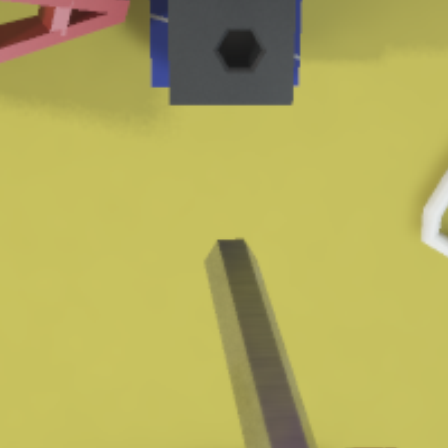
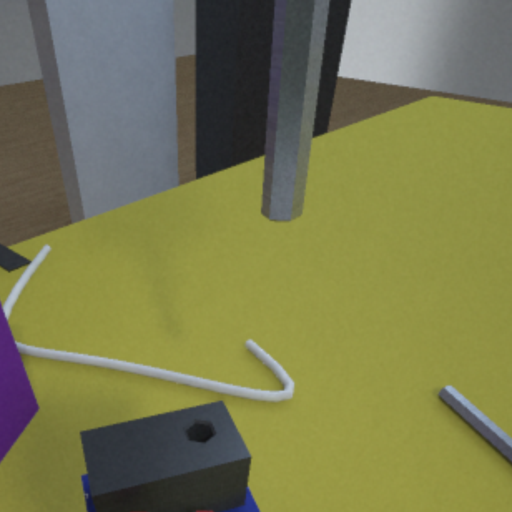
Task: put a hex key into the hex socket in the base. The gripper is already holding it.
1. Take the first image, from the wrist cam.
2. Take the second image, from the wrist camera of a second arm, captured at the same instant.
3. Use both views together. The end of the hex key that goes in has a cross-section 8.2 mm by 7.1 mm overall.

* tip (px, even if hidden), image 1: (230, 259)
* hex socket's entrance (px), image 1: (240, 50)
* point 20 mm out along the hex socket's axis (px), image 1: (246, 80)
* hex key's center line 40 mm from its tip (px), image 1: (267, 396)
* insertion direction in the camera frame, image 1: [-0.07, -0.41, 0.91]
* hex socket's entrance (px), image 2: (199, 430)
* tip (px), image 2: (281, 216)
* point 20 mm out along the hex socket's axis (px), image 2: (200, 381)
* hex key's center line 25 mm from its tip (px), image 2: (297, 53)
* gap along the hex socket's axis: 63.6 mm
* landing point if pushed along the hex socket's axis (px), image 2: (252, 431)
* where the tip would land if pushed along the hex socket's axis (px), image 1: (215, 124)

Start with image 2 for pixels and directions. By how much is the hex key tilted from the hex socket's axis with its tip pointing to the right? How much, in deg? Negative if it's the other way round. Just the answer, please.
2

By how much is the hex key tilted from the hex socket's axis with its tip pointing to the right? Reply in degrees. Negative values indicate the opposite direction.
2

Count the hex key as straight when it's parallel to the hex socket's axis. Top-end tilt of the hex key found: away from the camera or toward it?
The top end is tilted 3° away from the camera.

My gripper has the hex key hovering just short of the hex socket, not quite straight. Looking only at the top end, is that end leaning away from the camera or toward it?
Away from the camera.
